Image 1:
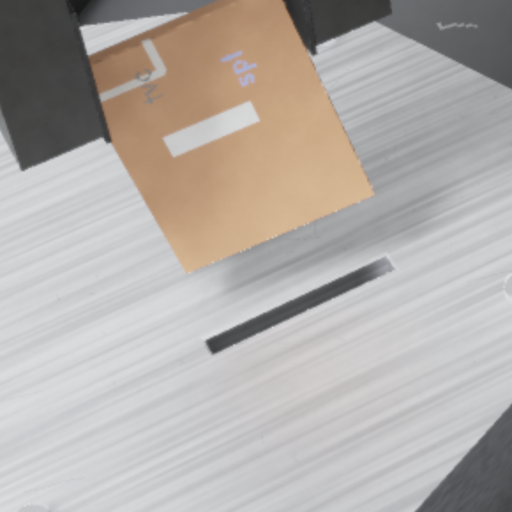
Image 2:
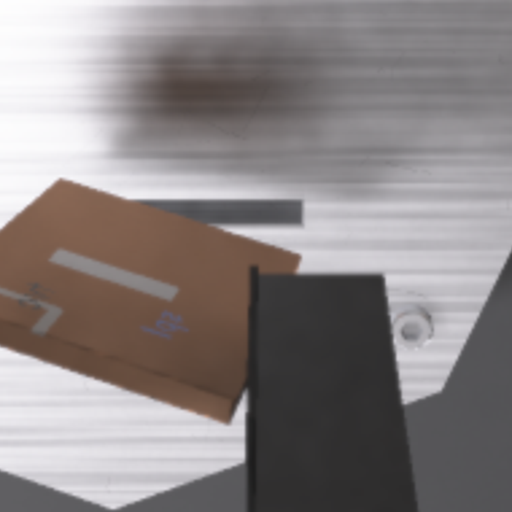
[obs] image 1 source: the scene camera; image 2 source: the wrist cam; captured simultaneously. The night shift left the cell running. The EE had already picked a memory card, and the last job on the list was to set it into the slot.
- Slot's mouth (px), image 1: [300, 302]
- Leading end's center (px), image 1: [279, 230]
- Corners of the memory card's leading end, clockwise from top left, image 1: [184, 263], [371, 185], [375, 196], [186, 275]
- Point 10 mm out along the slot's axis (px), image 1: [289, 248]
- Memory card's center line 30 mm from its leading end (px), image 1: [178, 38]
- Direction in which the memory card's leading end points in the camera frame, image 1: [0.35, 0.75, 0.56]
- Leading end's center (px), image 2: [177, 225]
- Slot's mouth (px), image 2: [180, 213]
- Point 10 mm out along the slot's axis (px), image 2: [174, 265]
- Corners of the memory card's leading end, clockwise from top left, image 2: [60, 176], [302, 254], [296, 275], [55, 197]
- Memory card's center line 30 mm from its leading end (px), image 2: [82, 348]
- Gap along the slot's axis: 9.4 mm
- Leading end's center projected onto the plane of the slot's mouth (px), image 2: [183, 179]
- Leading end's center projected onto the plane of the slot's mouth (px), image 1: [289, 280]
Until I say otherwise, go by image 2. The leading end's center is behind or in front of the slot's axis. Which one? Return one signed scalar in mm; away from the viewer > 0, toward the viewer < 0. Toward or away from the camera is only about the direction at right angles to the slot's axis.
-3.8
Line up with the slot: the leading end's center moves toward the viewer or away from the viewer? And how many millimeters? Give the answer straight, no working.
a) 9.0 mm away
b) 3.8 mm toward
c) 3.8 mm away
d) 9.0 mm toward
c
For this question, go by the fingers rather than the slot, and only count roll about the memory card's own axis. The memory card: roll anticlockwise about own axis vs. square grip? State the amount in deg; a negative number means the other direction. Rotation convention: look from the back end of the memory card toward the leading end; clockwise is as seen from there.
-15
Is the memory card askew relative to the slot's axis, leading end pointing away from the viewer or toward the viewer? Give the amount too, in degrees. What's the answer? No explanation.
Away, 10°
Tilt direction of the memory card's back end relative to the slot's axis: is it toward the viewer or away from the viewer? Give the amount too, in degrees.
Toward, 10°
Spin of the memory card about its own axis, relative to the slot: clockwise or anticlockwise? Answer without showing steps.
Clockwise
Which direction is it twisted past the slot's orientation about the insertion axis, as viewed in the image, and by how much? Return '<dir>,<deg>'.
clockwise,14
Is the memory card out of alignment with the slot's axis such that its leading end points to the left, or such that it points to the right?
Right
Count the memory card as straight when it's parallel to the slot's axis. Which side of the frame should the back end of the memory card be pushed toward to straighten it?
Right
